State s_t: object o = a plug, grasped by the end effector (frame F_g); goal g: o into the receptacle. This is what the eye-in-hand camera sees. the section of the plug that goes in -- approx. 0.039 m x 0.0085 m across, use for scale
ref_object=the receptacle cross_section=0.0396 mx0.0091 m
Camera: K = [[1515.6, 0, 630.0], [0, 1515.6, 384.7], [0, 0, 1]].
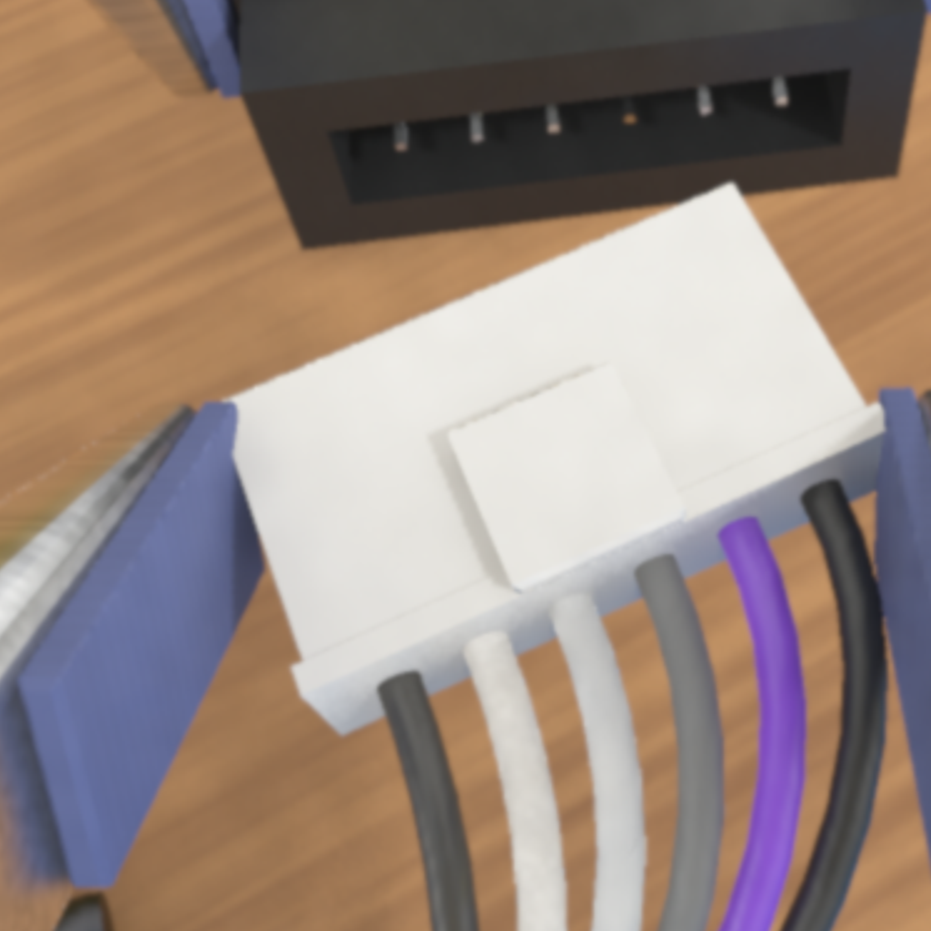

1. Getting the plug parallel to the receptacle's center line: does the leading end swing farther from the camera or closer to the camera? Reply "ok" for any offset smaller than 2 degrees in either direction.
ok
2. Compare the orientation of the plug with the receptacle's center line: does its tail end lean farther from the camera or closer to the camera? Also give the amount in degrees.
Closer, 0.5 degrees
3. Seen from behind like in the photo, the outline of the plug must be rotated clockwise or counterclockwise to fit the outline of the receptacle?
clockwise
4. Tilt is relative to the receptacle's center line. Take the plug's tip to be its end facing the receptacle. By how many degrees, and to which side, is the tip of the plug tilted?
16.7° to the left
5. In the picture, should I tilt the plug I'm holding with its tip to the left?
No
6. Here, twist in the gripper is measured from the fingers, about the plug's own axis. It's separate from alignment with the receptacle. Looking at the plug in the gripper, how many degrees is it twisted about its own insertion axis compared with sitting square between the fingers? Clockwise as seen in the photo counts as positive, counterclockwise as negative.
-3.1°
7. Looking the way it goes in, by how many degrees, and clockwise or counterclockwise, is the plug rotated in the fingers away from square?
It's rotated 3.1° counterclockwise away from square.
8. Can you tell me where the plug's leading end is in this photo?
(489, 320)
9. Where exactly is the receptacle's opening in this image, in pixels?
(594, 138)
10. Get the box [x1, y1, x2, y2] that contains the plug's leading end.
[214, 180, 736, 455]
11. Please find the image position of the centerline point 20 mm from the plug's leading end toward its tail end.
(597, 552)
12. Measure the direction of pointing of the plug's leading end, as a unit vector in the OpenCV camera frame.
[-0.40, -0.78, 0.48]
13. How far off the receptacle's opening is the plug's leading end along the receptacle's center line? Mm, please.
15.8 mm
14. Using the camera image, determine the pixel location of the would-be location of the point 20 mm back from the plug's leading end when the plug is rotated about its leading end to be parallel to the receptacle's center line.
(511, 575)
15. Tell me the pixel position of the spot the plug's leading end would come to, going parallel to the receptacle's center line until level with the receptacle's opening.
(474, 149)
